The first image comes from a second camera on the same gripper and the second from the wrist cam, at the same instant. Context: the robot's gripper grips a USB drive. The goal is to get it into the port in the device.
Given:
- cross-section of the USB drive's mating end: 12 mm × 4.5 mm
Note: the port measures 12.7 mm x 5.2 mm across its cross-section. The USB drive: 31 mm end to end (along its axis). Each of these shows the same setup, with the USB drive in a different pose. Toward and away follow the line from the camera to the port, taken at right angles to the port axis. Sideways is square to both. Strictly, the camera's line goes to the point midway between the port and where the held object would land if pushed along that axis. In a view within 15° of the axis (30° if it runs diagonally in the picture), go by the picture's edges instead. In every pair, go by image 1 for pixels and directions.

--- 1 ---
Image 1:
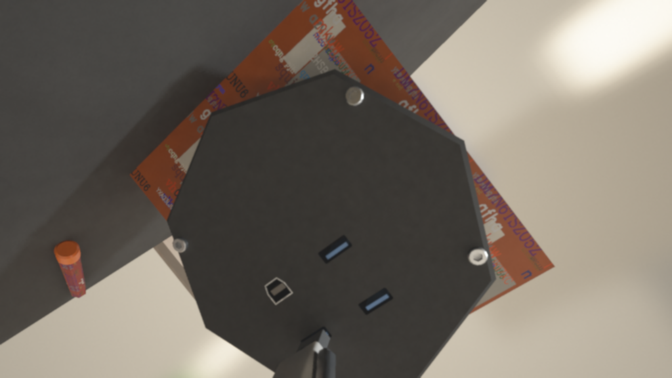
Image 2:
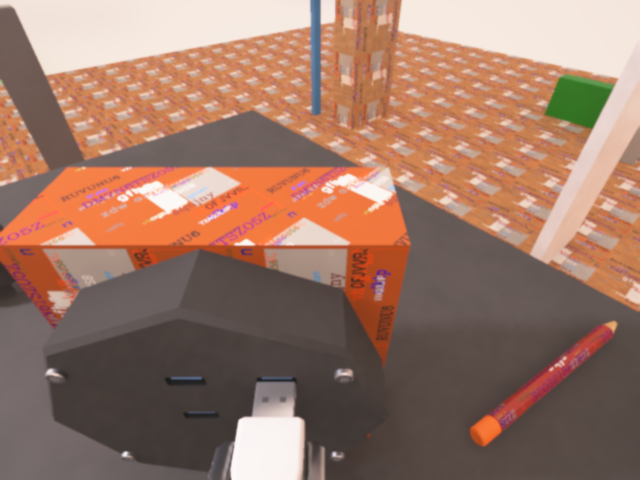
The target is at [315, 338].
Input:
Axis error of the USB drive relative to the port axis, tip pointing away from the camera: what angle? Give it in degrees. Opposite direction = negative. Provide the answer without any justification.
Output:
0
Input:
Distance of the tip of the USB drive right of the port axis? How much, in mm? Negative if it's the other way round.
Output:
0.0
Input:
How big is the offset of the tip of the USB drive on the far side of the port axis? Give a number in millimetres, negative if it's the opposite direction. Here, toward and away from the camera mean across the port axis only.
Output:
0.0
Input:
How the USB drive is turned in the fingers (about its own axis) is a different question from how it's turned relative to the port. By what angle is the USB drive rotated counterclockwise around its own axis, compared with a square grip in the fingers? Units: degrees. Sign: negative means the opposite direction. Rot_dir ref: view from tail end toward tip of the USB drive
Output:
0
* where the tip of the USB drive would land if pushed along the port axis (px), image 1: [315, 338]
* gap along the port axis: 1.2 mm

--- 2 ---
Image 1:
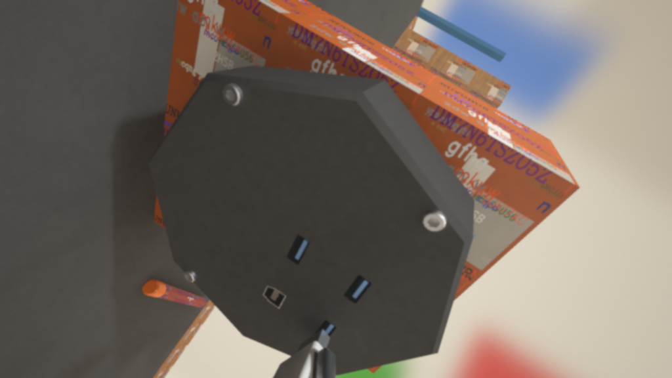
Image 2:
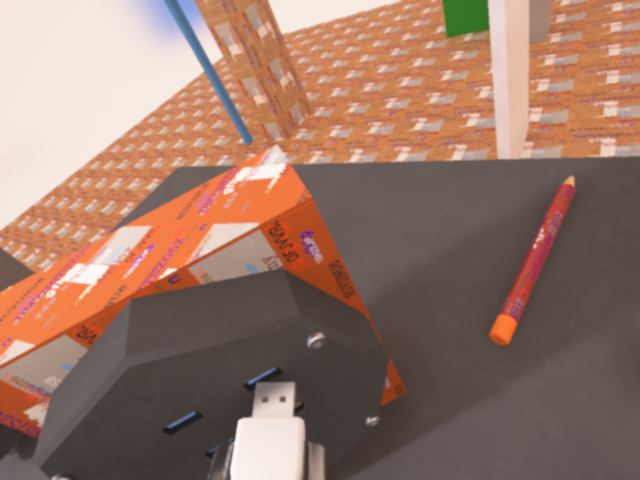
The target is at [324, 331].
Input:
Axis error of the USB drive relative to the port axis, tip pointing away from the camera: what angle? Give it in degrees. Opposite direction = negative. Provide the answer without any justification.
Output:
19
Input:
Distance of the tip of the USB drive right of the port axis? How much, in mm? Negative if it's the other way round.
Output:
-1.7
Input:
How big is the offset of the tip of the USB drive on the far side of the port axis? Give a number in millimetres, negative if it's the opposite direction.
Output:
3.0
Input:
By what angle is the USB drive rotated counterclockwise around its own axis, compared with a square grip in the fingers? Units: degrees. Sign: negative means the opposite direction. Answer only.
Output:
2
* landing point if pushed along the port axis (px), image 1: [318, 333]
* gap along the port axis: 3.4 mm

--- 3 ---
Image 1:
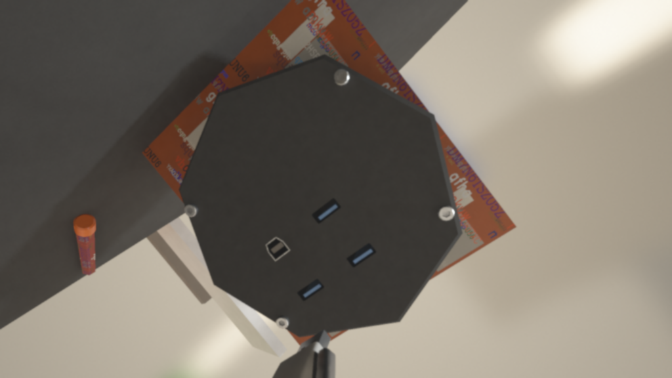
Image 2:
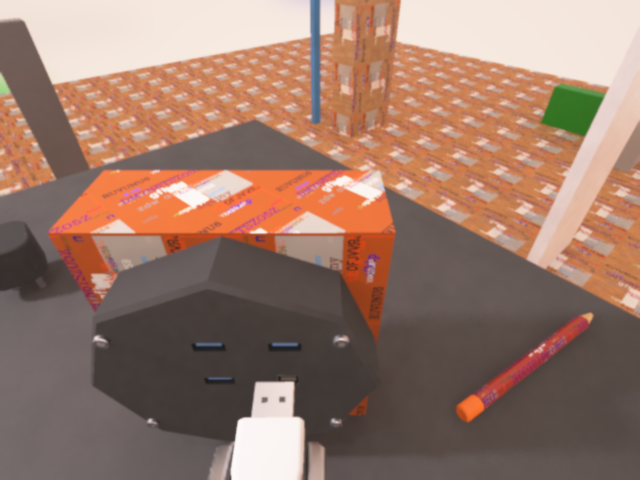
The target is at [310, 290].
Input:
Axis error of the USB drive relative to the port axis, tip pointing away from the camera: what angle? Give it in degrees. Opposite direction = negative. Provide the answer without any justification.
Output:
0
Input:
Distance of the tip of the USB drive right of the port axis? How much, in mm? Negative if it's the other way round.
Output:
10.7
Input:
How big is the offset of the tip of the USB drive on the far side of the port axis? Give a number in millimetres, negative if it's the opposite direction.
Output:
5.0
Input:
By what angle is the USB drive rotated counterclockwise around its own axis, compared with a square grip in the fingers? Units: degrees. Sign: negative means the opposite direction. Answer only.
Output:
0
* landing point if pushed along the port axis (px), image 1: [327, 309]
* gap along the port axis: 21.7 mm
